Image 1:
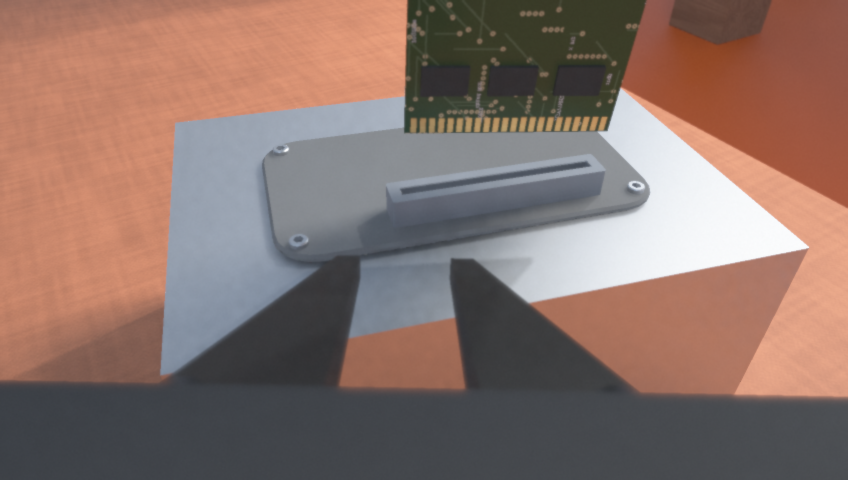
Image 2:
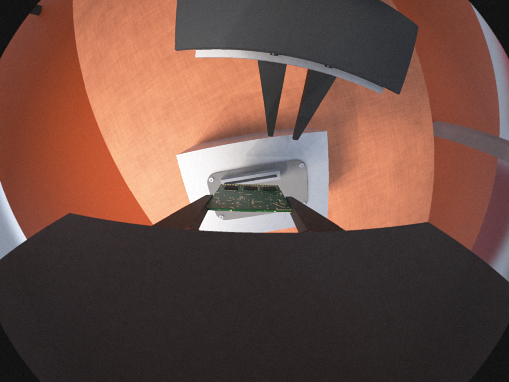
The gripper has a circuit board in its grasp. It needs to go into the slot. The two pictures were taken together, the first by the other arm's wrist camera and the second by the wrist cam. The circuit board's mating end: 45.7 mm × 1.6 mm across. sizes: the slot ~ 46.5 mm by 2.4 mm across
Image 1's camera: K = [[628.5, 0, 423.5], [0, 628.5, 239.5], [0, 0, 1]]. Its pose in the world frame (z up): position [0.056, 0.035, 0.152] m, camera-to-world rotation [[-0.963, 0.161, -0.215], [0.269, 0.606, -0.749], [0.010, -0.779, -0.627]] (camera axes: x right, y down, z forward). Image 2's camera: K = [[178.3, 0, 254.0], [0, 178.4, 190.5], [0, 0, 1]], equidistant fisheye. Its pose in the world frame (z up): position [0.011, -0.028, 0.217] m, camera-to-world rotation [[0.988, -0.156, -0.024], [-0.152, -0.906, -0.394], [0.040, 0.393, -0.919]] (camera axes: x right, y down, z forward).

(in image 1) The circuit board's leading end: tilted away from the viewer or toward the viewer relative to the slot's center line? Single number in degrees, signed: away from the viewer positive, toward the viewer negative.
6

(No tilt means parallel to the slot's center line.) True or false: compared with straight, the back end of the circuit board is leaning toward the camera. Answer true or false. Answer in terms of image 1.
true

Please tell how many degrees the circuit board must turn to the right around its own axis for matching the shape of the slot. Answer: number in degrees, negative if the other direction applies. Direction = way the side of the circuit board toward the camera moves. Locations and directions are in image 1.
11

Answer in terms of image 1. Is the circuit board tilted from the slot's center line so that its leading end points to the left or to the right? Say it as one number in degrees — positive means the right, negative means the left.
-3

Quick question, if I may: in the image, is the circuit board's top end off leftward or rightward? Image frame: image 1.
It is off 3° rightward.

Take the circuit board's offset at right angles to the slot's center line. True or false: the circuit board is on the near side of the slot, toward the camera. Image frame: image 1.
False

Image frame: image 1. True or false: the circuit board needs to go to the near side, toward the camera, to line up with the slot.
True

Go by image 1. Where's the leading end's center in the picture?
[506, 130]

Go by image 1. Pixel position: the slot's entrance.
[498, 176]

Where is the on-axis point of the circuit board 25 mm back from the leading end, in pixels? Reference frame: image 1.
[524, 23]

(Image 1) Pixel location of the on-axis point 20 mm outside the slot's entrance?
[505, 97]

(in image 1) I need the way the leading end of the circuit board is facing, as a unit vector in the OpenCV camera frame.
[-0.04, 0.71, 0.71]

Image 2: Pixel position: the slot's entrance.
[250, 179]

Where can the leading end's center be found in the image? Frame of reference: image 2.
[249, 185]

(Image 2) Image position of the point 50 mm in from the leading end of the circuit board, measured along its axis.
[248, 209]

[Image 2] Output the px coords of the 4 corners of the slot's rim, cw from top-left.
[224, 182], [277, 174], [277, 176], [224, 185]

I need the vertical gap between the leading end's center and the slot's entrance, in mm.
11.8 mm

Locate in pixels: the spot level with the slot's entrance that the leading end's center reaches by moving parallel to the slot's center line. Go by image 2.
[249, 180]

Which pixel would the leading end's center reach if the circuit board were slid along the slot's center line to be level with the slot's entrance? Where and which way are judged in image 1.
[501, 175]
